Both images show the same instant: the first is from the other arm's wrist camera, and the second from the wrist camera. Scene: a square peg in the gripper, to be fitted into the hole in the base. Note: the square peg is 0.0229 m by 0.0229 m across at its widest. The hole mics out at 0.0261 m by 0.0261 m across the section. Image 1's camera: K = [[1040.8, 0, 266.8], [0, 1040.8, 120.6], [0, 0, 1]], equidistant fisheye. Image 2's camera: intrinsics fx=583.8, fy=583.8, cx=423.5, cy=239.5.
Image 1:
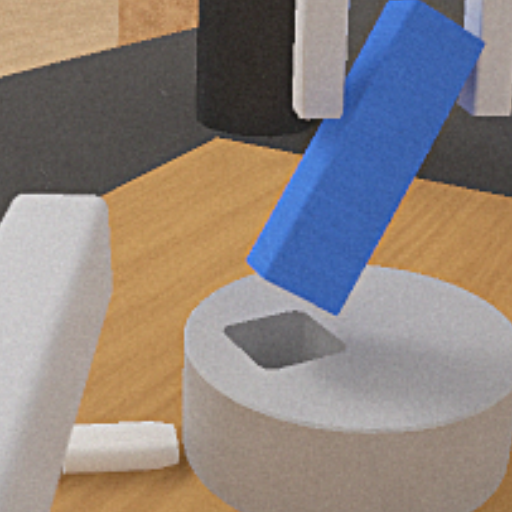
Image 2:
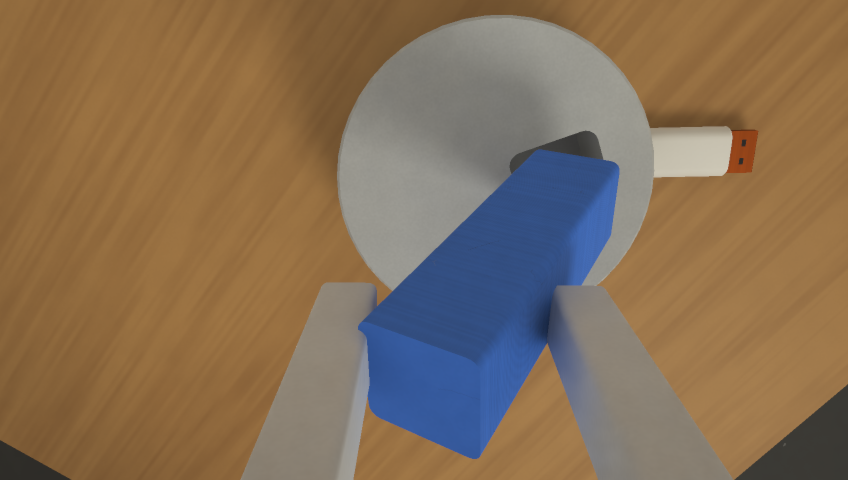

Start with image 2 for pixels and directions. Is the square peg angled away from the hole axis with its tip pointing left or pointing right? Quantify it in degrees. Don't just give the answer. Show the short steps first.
Tip at (571, 195)
50 mm back along its center line: (492, 297)
If it were straight, that would be at (632, 264)
The difference has a component of 127.5 px left
At about 5.15 px/mm, that's 127.5 / 5.15 = 24.8 mm
Its back end leans asin(24.8 / 50) = 30° that way, so its tip points right
So: right, 30°
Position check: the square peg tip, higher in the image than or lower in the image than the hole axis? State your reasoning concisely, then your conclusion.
Tip at (571, 195), hole at (562, 184)
Gap along the axis ≈ 15.6 mm
Pushed straight in, it lands at (559, 181)
Its miss has a component of 3.1 px up in the image
Scale that way ≈ 3.36 px/mm
Offset = 3.1 / 3.36 = 0.9 mm
So: higher
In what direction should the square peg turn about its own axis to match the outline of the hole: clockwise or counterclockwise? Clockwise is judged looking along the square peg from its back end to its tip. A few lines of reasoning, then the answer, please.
Across its tip, its midline runs from (531, 187) to (615, 203)
Matched to the hole, that would run from (532, 200) to (614, 189)
So it's rolled about 20° clockwise
So: counterclockwise
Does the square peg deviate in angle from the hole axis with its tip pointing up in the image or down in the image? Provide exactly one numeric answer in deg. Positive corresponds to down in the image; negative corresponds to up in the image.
-12
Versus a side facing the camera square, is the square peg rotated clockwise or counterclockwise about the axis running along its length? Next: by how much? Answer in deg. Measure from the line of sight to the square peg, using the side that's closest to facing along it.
counterclockwise, 29°
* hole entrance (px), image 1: (284, 338)
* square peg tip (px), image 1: (290, 287)
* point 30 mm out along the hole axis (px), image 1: (289, 235)
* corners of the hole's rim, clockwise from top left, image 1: (217, 327), (300, 308), (352, 349), (265, 372)
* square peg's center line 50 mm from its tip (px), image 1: (383, 118)
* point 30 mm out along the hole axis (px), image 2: (588, 213)
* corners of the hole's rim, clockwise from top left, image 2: (506, 157), (594, 126), (617, 210), (531, 238)
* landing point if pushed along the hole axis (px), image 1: (287, 340)
